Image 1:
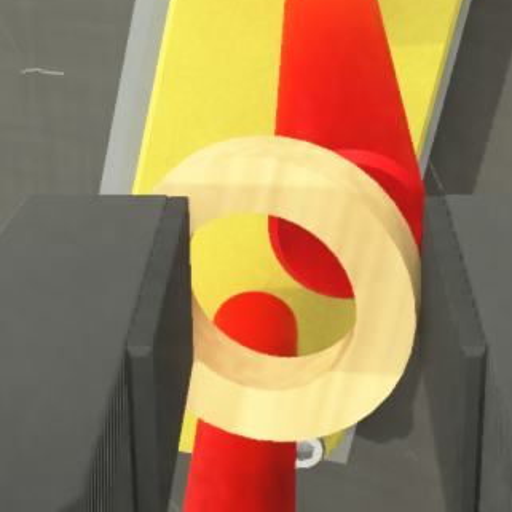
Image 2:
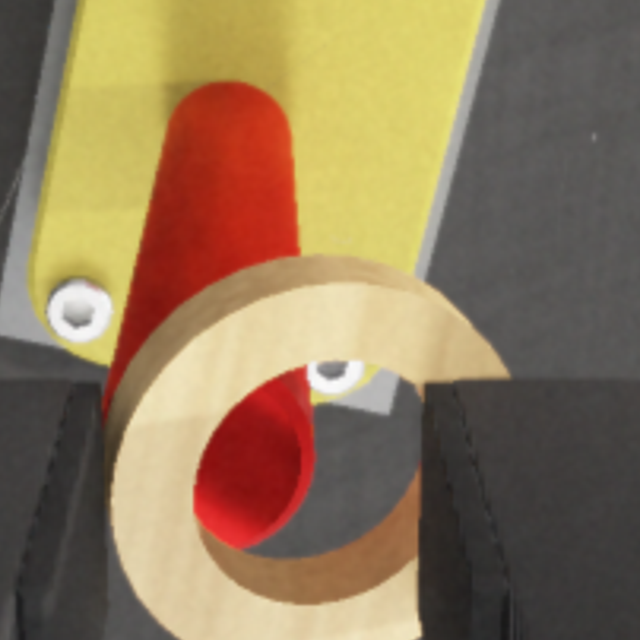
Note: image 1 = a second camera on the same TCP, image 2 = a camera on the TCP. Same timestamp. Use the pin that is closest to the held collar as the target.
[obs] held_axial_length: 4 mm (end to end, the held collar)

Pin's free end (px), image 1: [349, 230]
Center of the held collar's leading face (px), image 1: [276, 274]
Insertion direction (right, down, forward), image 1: [0.00, -0.27, 0.96]
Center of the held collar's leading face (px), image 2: [303, 444]
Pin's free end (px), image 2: [203, 462]
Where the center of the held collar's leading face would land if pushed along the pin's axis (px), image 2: [302, 424]
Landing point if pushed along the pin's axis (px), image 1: [277, 257]
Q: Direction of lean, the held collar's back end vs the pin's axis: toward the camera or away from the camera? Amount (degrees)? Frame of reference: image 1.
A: Toward, 1°
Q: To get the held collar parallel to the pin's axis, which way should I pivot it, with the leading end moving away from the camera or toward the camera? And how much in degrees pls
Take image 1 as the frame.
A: Toward, 1°
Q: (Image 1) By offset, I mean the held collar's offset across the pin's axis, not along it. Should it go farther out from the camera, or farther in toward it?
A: Farther in toward the camera, 2.0 mm.
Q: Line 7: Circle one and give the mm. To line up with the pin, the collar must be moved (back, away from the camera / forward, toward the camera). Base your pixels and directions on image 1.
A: Forward, toward the camera, 2.0 mm
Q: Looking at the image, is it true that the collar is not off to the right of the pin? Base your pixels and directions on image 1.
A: Yes
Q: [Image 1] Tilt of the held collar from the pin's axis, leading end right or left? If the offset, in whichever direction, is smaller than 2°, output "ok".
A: Right
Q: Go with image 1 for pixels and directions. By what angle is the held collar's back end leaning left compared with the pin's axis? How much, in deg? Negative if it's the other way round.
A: 13
